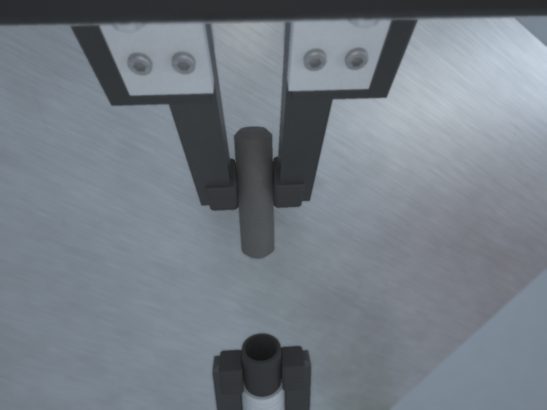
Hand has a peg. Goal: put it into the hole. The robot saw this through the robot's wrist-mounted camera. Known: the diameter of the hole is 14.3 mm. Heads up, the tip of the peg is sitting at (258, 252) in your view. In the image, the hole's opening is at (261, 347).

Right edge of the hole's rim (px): (277, 346)
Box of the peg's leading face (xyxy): [247, 246, 269, 258]
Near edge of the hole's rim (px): (261, 360)
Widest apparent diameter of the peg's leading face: 22 px
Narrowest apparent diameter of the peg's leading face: 12 px
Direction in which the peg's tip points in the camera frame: [0.02, 0.91, 0.41]
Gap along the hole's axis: 49.0 mm
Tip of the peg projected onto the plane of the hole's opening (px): (262, 350)
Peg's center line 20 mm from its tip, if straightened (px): (256, 203)

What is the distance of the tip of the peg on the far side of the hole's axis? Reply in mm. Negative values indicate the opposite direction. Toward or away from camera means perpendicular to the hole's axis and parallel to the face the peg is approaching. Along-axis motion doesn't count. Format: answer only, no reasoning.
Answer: -1.5

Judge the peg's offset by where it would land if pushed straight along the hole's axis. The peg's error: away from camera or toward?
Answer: Toward the camera.
